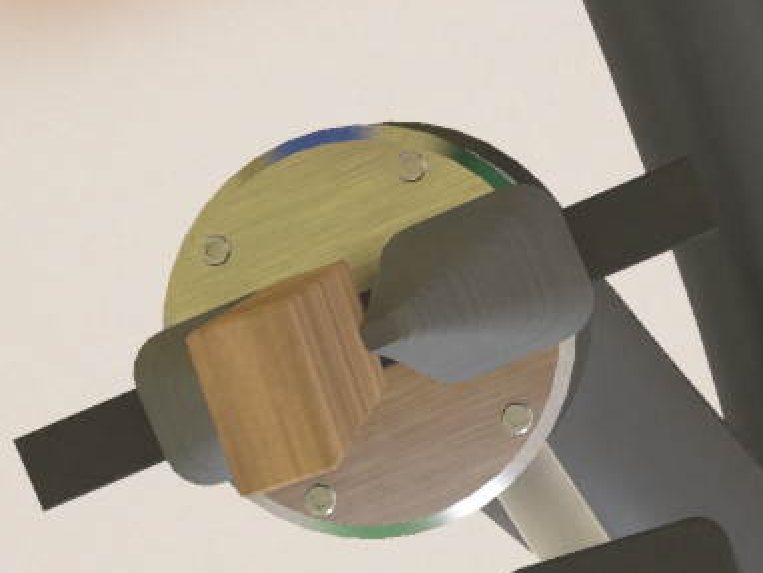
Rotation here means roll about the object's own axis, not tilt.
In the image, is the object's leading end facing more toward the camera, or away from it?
Toward
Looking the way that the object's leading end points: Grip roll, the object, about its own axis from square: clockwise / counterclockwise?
Counterclockwise
